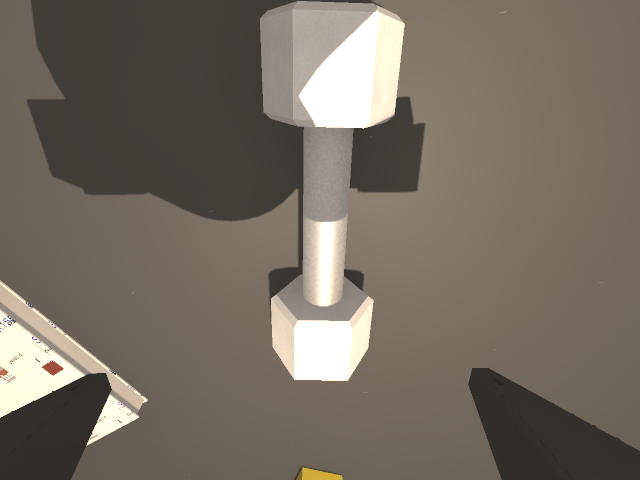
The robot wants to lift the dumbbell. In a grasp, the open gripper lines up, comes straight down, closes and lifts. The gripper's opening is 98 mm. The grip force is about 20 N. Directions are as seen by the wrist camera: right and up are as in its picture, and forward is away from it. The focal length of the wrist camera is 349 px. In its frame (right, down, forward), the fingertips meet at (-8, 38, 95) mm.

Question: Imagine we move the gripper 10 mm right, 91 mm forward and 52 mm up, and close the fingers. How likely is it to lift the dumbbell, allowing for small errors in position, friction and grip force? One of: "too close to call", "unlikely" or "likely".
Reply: too close to call

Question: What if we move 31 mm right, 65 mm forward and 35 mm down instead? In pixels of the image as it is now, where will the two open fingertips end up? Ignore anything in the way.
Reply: (262, 400) and (477, 397)

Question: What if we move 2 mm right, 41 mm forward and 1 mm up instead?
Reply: (179, 335) and (431, 332)

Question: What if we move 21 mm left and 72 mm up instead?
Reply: (33, 116) and (394, 113)
